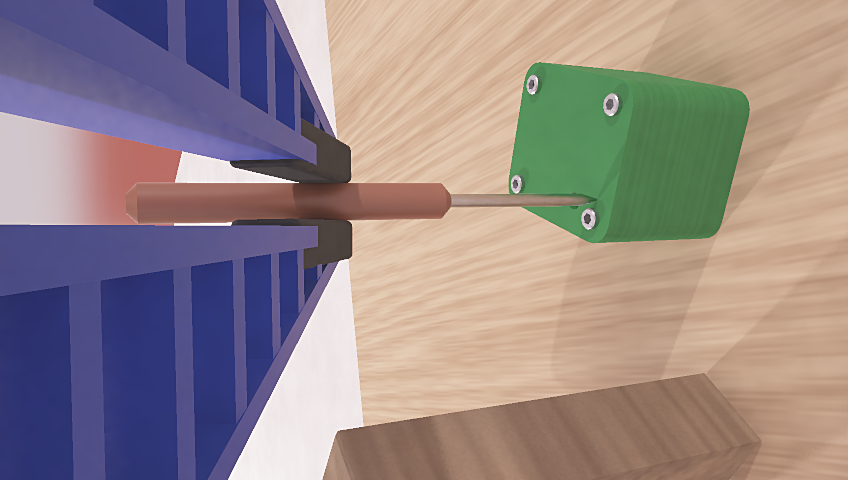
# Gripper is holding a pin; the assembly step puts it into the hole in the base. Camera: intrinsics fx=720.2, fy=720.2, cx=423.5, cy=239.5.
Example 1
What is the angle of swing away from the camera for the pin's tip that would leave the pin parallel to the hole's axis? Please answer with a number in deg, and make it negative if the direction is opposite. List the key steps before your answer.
Tip at [596, 199]
50 mm back along its center line: [379, 201]
If it were straight, that would be at [388, 201]
The difference has a component of 10.7 px away from the camera
At about 2.07 px/mm, that's 10.7 / 2.07 = 5.2 mm
Its rear end leans asin(5.2 / 50) = 6° that way, so its tip points toward the camera
So: 6
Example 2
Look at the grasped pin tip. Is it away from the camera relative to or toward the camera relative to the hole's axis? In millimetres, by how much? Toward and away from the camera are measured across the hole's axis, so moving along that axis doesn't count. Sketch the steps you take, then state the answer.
Tip at [596, 199], hole at [573, 200]
Gap along the axis ≈ 0.2 mm
Pushed straight in, it lands at [597, 199]
Its miss has a component of 24.0 px toward the camera
Scale that way ≈ 2.87 px/mm
Offset = 24.0 / 2.87 = 8.4 mm
So: Toward, 8.4 mm
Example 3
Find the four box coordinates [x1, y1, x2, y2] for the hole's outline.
[568, 192, 578, 209]
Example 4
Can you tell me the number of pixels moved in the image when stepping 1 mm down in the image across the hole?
4.3
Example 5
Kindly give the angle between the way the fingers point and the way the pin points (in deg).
65°
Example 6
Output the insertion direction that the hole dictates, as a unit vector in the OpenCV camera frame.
[0.89, -0.03, 0.45]
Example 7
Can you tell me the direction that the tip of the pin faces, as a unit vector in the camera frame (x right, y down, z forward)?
[0.94, -0.03, 0.35]
